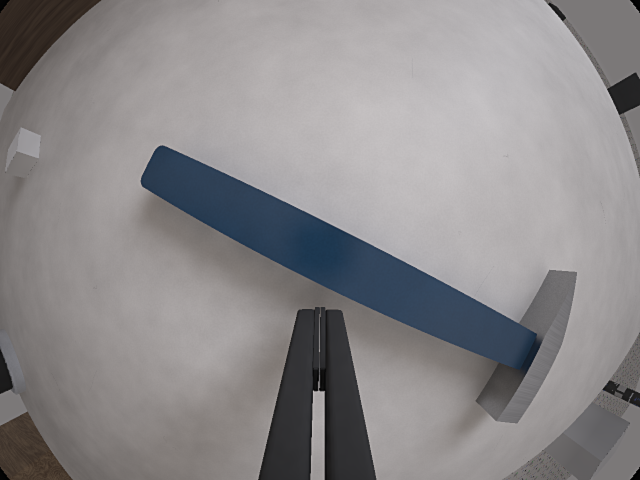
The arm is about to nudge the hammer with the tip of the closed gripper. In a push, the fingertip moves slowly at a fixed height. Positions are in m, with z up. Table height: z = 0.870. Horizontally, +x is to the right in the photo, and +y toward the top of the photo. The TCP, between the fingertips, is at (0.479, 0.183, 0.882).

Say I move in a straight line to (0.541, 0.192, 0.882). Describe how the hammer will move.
It slides, and turns clockwise by about 25° (seen from above).
